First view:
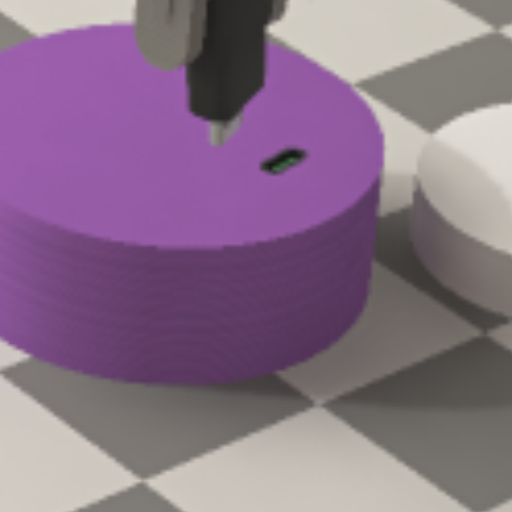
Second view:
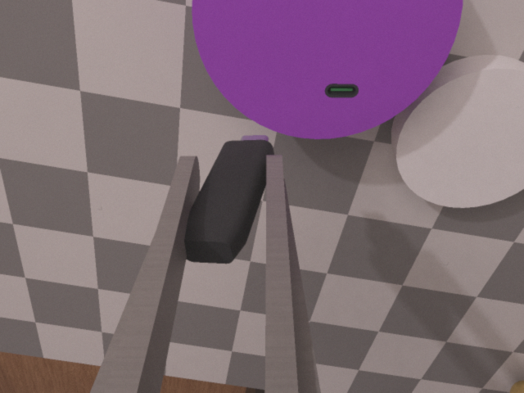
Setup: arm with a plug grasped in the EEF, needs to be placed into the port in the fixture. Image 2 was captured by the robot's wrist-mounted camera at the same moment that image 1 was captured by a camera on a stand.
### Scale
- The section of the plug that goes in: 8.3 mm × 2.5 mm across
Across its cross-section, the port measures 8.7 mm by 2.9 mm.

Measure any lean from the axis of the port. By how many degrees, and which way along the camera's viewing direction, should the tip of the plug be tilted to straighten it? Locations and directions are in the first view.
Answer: 8° toward the camera
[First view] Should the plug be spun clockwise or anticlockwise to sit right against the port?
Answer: clockwise
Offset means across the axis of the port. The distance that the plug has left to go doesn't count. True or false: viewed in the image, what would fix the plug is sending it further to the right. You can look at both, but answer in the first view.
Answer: True
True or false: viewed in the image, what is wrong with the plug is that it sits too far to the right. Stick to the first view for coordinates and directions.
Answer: False
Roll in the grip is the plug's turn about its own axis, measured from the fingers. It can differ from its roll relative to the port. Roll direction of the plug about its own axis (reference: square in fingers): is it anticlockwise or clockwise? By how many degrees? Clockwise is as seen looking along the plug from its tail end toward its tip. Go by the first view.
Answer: anticlockwise, 9 deg
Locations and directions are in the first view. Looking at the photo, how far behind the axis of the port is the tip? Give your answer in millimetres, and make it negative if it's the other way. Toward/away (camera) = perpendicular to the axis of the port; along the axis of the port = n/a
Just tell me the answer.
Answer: -24.6
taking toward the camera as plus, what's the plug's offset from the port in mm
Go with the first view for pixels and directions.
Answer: +24.6 mm
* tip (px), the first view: x=226, y=132
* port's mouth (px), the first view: x=283, y=160
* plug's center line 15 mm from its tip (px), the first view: x=226, y=56
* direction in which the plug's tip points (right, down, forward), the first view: [-0.01, 0.67, 0.74]
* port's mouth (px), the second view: x=341, y=90
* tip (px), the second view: x=255, y=138
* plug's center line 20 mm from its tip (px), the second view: x=237, y=179
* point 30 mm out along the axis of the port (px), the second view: x=350, y=140
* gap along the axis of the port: 18.4 mm
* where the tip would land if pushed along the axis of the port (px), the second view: x=259, y=109
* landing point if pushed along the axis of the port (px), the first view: x=218, y=231
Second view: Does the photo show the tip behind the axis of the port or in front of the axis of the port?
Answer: behind
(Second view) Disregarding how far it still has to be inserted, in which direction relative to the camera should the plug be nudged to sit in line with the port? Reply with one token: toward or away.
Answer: toward
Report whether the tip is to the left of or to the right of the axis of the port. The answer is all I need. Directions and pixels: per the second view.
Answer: left
